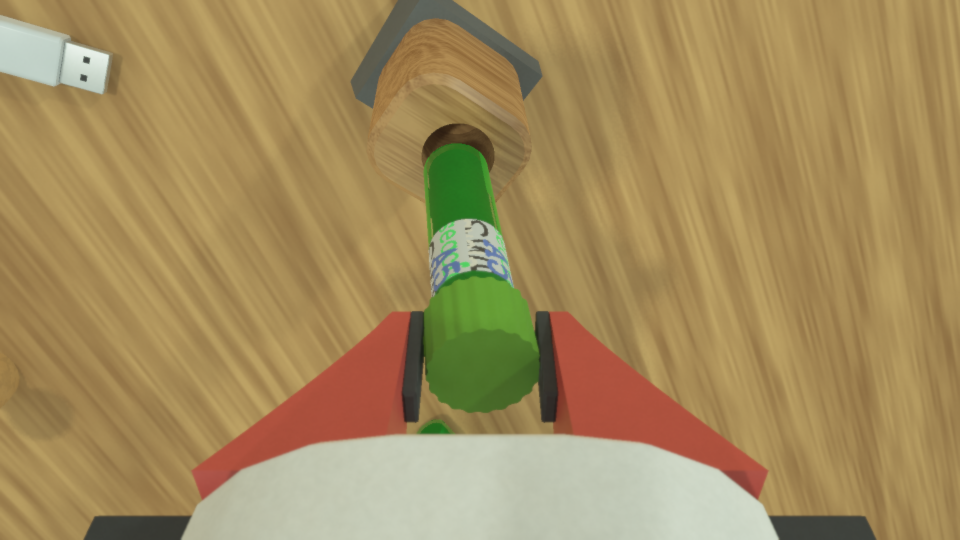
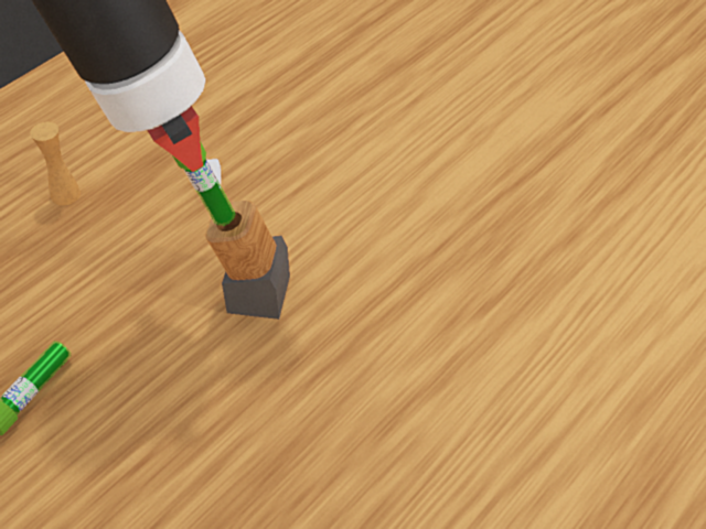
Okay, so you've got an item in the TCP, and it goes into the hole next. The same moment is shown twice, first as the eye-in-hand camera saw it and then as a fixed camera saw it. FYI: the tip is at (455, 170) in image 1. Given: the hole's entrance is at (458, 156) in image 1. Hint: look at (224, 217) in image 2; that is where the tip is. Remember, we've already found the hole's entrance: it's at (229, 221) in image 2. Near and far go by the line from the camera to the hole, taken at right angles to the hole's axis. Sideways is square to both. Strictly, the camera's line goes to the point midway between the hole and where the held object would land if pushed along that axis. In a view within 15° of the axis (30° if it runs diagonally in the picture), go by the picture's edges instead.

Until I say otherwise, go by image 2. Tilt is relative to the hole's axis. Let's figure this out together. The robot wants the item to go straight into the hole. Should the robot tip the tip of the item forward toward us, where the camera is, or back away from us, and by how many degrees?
Forward toward us, 3.2 degrees.
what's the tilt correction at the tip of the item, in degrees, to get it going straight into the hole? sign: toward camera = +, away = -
+3.2°
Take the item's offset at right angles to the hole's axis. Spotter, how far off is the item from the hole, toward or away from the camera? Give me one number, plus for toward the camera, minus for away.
-0.6 mm
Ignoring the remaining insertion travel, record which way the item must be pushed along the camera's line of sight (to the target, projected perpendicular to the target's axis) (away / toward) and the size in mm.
Toward, 0.6 mm
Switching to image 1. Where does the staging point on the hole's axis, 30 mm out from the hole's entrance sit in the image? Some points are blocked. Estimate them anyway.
(460, 226)
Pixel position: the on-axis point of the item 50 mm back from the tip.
(474, 304)
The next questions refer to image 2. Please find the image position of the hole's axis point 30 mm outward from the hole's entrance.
(210, 188)
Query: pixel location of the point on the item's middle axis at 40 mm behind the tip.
(200, 174)
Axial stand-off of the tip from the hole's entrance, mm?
4.2 mm
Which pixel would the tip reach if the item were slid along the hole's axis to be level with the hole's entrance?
(227, 221)
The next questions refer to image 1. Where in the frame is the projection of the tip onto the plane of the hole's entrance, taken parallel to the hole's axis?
(455, 161)
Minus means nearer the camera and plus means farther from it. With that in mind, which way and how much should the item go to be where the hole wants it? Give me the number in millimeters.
-1.3 mm
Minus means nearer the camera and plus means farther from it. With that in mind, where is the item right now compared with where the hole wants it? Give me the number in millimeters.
+1.3 mm
